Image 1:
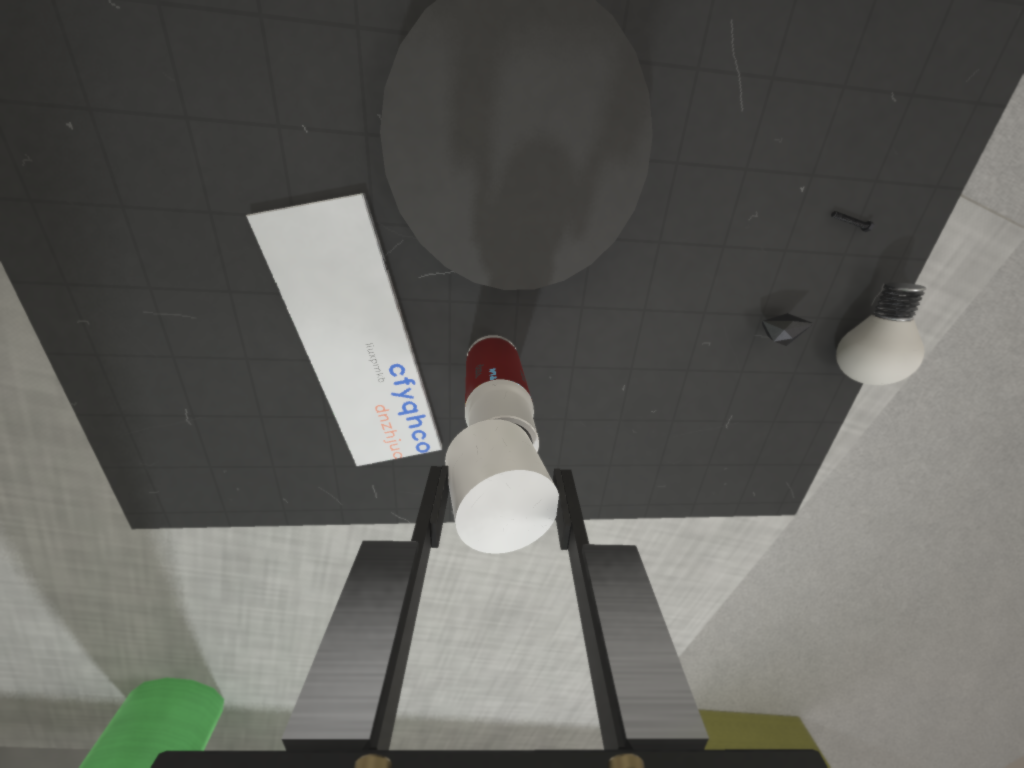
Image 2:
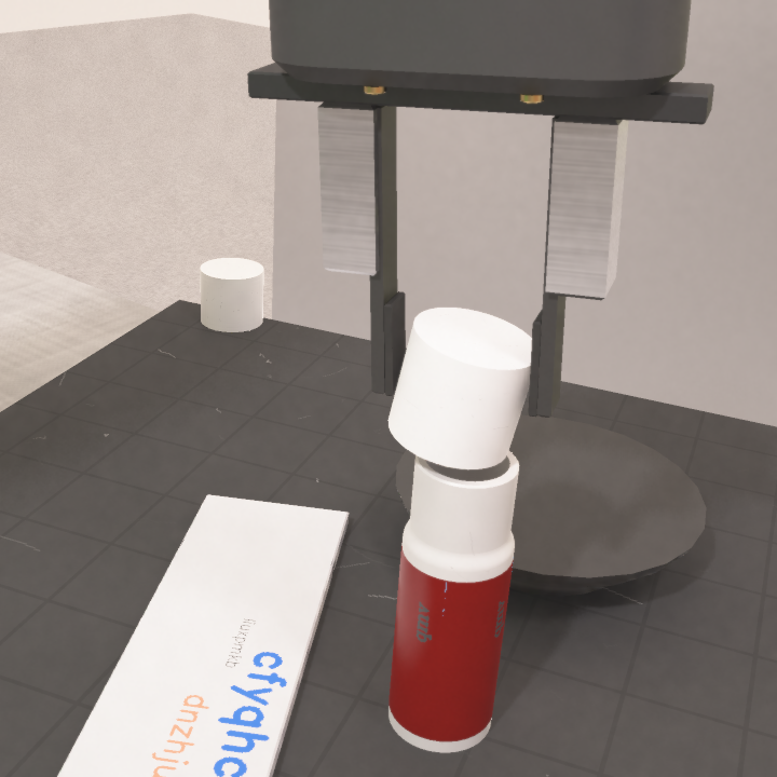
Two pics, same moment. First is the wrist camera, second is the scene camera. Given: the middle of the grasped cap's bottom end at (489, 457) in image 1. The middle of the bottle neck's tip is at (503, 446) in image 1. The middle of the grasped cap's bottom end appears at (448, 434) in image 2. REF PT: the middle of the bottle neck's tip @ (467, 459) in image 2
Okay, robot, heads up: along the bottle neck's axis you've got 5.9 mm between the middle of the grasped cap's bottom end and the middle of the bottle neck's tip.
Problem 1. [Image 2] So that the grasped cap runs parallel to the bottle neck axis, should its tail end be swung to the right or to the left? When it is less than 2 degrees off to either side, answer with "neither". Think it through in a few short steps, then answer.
Leading end at (448, 434)
20 mm back along its center line: (468, 366)
If it were straight, that would be at (455, 363)
The difference has a component of 13.1 px to the right
At about 4.07 px/mm, that's 13.1 / 4.07 = 3.2 mm
Its tail end leans asin(3.2 / 20) = 9° that way, so its leading end points to the left
Final answer: Left

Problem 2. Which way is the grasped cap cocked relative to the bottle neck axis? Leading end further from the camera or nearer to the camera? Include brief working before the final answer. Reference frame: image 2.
If it were straight, the grasped cap would be seen about 62° from end-on
It's seen about 61° from end-on
Its tail end leans 62 - 61 = 1° nearer to the camera, so its leading end points further from the camera
Final answer: Further

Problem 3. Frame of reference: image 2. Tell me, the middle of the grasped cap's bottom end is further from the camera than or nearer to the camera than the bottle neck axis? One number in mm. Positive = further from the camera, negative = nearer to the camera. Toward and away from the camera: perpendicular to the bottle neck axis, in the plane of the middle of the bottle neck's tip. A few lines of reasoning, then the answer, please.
Image 2: leading end at (448, 434), bottle neck at (467, 459)
Image 1: leading end at (489, 457), bottle neck at (503, 446)
Let g be the gap along the axis, d the offset away from image 2's camera, and s the offset to the right in image 2
s ≈ -5.5 mm
In image 2 it looks 5.7 mm out along the axis: 0.87 g + 0.49 d + 0.01 s = 5.7
In image 1 it looks 2.9 mm out along the axis: 0.58 g - 0.81 d - 0.07 s = 2.9
Solving: g = 6.0 mm, d = 1.2 mm
Final answer: +1.2

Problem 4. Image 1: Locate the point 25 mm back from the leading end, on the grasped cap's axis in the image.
(506, 506)

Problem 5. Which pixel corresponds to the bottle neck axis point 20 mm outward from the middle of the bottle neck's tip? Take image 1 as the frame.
(508, 482)

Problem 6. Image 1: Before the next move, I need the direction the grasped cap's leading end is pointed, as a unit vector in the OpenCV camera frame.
[-0.26, -0.42, 0.87]

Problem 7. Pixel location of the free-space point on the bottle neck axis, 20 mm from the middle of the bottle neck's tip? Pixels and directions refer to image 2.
(475, 389)

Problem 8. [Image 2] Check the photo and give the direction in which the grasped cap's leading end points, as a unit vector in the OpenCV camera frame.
[-0.22, 0.86, 0.47]

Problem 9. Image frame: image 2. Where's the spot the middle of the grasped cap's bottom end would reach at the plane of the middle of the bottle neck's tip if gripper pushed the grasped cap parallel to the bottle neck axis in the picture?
(446, 455)

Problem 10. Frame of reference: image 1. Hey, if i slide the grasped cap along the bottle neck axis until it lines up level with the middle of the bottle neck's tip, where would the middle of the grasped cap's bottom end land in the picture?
(488, 447)

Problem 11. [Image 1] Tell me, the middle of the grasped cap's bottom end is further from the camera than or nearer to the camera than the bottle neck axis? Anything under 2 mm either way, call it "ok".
ok

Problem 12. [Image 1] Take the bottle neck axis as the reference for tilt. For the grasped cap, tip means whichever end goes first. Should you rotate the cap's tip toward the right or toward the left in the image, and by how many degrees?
Toward the right, 9°

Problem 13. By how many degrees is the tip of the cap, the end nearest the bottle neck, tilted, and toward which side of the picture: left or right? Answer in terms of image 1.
9° to the left
